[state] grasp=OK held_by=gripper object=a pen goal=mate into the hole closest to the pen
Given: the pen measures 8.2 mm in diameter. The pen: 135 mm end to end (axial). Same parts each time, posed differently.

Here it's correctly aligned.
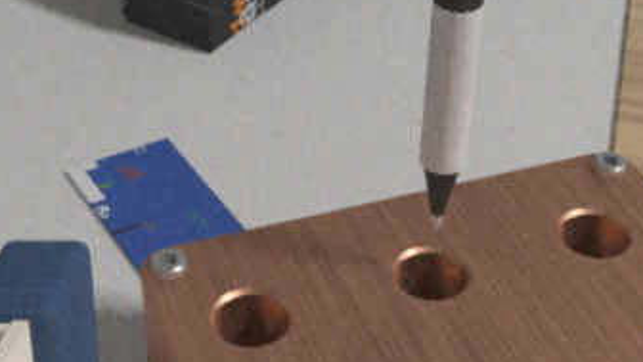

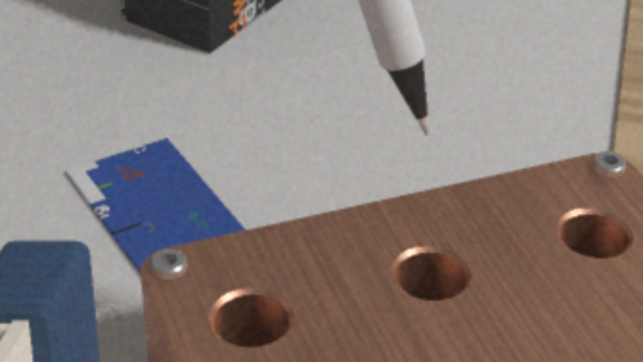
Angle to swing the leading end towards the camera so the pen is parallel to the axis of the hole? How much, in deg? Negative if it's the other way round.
-2
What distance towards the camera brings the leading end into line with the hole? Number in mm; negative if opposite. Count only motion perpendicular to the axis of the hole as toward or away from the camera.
3.3
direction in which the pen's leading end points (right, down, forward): [0.28, 0.79, 0.55]

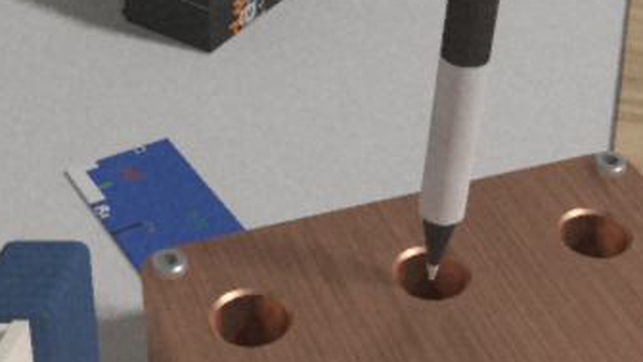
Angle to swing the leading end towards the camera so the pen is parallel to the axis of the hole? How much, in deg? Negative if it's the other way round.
-1
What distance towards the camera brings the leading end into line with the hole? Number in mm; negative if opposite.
-4.2
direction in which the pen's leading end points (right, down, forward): [-0.10, 0.79, 0.60]

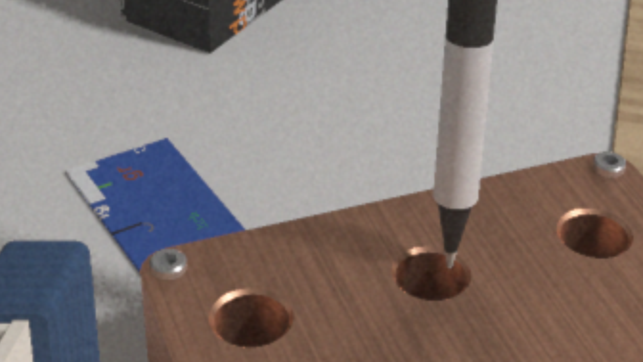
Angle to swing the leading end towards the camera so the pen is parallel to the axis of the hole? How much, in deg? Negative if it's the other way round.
-5
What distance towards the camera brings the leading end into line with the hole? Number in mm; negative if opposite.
1.9
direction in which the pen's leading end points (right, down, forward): [-0.05, 0.84, 0.54]

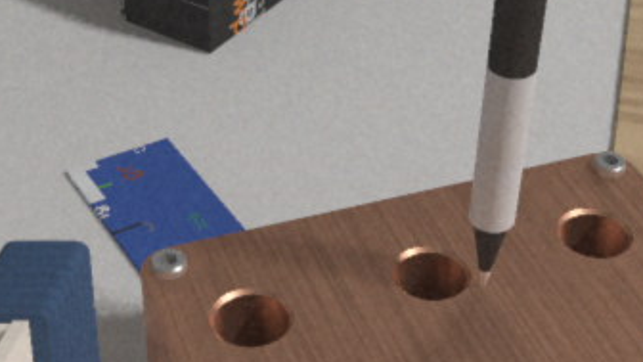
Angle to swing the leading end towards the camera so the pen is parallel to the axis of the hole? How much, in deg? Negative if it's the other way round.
0
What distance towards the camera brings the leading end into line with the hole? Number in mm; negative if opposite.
-2.5
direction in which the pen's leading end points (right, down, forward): [-0.05, 0.78, 0.62]

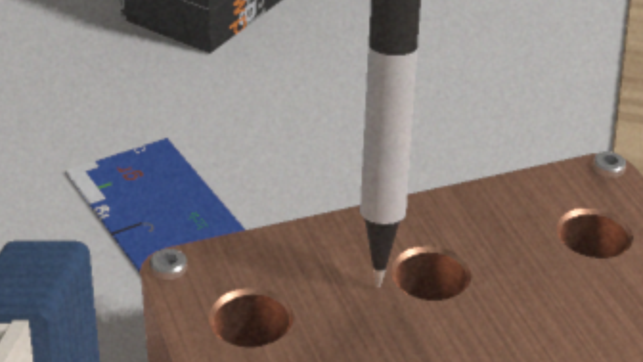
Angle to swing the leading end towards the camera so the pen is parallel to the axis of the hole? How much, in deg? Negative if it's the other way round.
-8
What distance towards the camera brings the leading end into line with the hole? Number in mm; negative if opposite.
-5.7
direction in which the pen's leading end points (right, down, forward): [-0.06, 0.86, 0.51]

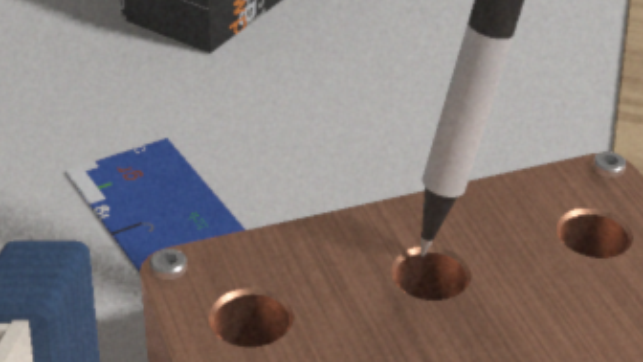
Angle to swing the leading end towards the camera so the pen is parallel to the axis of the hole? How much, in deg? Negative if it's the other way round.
-8
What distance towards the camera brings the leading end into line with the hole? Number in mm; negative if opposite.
4.0
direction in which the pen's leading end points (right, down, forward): [-0.23, 0.83, 0.51]

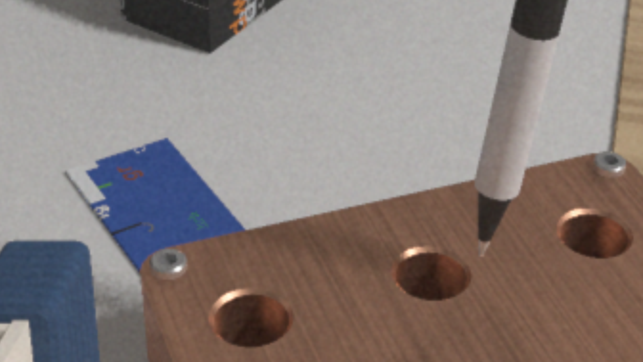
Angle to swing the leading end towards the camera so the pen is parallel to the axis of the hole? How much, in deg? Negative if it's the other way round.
-3
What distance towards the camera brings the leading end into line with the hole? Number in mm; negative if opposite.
-0.4
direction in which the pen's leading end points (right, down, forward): [-0.14, 0.80, 0.59]
